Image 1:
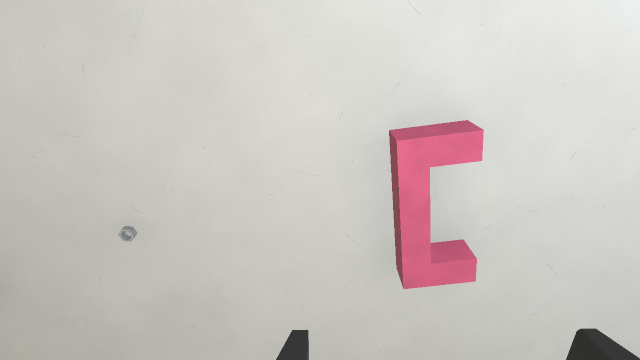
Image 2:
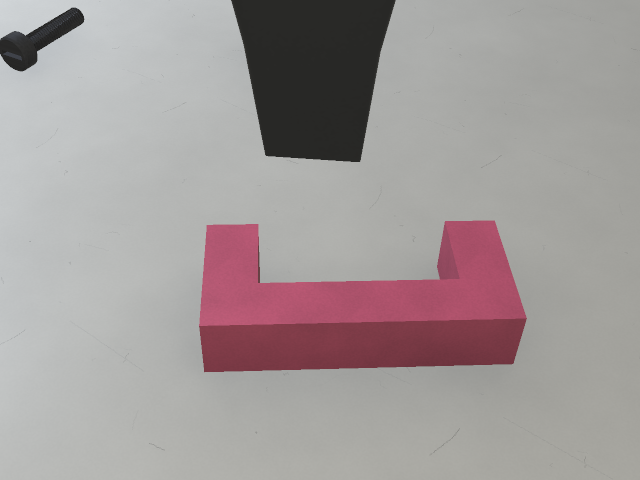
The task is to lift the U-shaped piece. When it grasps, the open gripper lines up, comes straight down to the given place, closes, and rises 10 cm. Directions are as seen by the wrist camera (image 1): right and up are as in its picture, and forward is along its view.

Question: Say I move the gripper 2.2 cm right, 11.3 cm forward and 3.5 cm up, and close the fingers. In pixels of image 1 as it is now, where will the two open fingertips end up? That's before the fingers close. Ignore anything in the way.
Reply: [348, 211] and [483, 211]

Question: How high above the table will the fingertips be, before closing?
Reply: 1.5 cm

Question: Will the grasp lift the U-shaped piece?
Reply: Yes

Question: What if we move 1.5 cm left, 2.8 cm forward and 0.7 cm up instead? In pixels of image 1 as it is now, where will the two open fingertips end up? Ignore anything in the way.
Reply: [275, 297] and [487, 296]

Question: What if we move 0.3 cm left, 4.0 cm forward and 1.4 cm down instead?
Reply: [305, 336] and [502, 335]
